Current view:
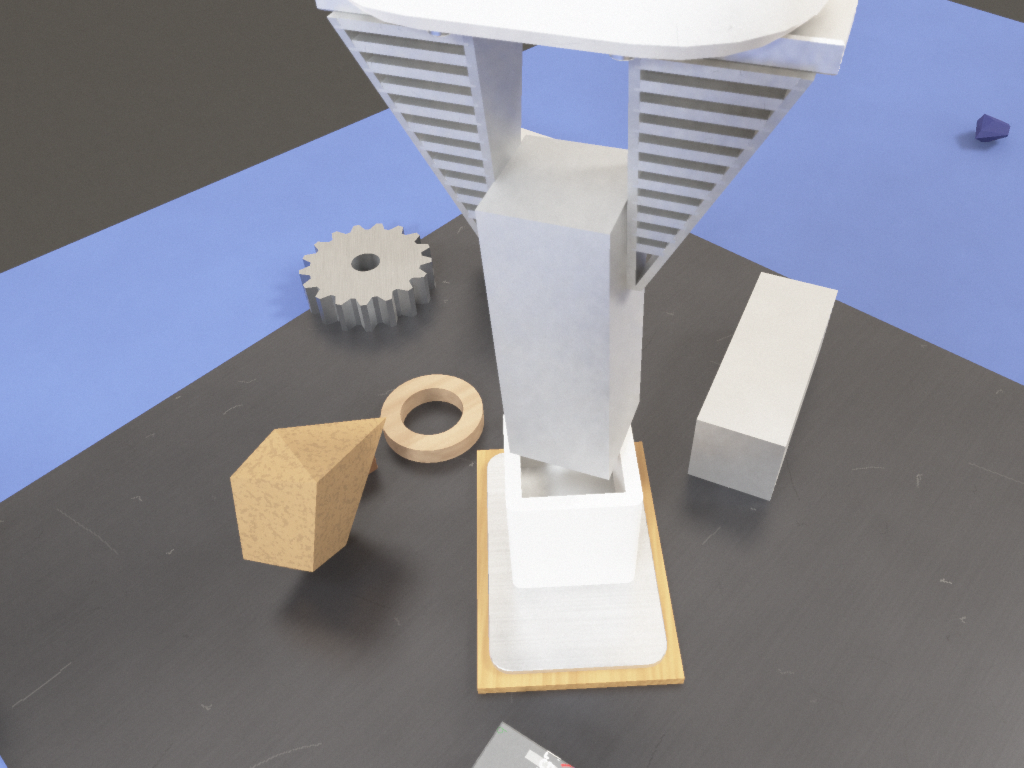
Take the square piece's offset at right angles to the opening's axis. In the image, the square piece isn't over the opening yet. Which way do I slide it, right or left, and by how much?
Left, 1.7 mm
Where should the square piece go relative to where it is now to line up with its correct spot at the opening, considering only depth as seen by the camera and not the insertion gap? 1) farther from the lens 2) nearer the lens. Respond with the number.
2
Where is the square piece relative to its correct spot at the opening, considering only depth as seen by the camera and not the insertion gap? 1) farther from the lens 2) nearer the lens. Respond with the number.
1
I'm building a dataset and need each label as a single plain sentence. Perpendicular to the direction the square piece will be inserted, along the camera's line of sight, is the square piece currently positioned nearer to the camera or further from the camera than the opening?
It is positioned further from the camera.
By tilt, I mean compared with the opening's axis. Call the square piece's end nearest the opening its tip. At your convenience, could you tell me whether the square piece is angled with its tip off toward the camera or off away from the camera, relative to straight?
Away
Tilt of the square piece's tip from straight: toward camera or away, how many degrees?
Away, 2°
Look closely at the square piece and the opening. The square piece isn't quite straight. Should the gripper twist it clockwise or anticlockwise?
anticlockwise
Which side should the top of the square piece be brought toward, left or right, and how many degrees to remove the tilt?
Right, 2°
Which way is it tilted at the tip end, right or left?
right
